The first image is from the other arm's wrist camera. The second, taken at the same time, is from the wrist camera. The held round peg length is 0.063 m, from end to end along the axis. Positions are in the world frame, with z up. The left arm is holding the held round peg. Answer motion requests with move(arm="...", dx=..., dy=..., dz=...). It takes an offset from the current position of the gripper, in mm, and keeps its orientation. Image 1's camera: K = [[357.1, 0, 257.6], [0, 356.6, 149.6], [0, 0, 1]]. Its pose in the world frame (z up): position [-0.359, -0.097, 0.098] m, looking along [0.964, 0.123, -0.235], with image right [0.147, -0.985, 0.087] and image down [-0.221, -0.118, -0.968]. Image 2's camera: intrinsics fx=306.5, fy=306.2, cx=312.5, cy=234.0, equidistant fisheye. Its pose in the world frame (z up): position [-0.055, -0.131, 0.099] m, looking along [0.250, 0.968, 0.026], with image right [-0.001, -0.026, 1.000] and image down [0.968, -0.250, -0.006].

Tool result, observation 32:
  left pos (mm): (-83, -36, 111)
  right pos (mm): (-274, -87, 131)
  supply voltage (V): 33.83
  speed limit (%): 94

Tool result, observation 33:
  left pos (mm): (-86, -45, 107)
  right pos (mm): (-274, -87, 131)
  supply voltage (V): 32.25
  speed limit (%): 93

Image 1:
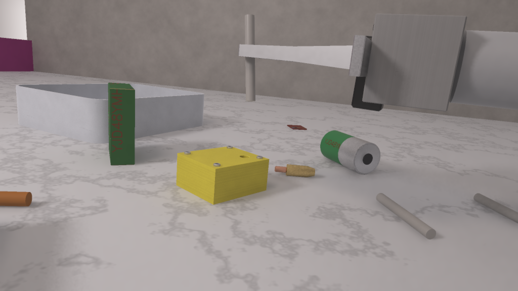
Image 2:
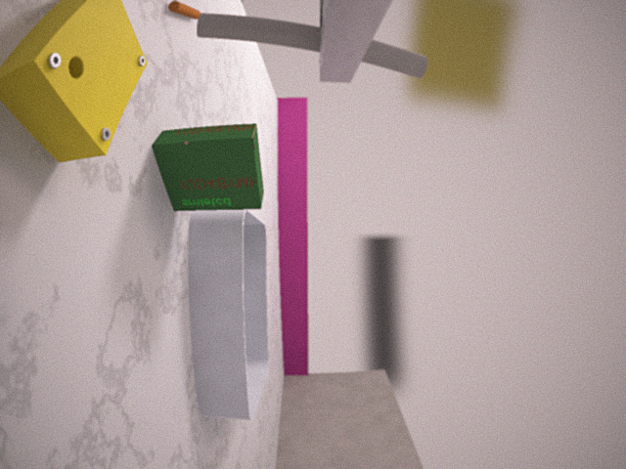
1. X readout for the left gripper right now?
-86
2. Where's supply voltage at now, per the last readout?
32.25 V
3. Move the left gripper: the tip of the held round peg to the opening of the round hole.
move(arm="left", dx=3, dy=2, dz=-44)
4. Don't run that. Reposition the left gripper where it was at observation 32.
move(arm="left", dx=3, dy=9, dz=4)
